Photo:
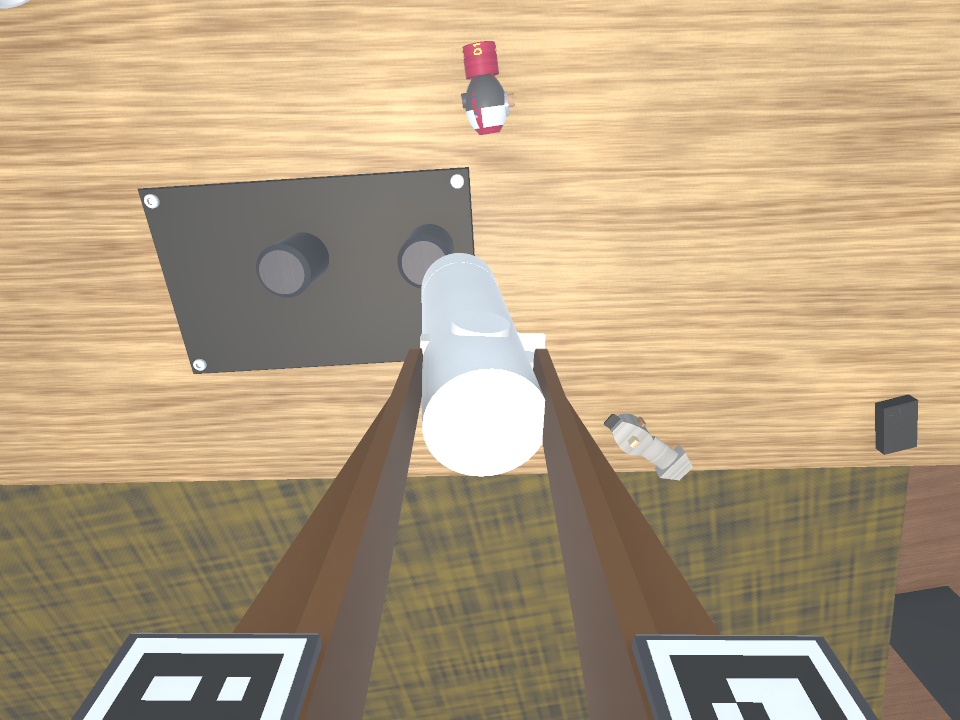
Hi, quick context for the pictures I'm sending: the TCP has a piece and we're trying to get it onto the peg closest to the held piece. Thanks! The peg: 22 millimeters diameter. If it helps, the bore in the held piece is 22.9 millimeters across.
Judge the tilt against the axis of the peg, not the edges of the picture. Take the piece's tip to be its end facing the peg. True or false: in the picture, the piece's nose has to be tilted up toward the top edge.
False
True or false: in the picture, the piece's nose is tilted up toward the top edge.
True
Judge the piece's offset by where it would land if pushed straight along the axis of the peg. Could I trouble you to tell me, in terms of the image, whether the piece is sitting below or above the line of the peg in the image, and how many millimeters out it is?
Below, 2.8 mm
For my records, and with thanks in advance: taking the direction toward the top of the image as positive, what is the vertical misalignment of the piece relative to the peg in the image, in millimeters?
-2.8 mm
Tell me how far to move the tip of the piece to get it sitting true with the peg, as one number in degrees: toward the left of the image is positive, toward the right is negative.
-5°
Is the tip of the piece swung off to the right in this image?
No.
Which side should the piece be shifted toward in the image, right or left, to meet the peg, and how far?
Left, 14.7 mm
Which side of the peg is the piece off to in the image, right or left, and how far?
Right, 14.7 mm
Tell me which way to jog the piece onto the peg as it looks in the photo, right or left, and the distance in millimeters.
Left, 14.7 millimeters
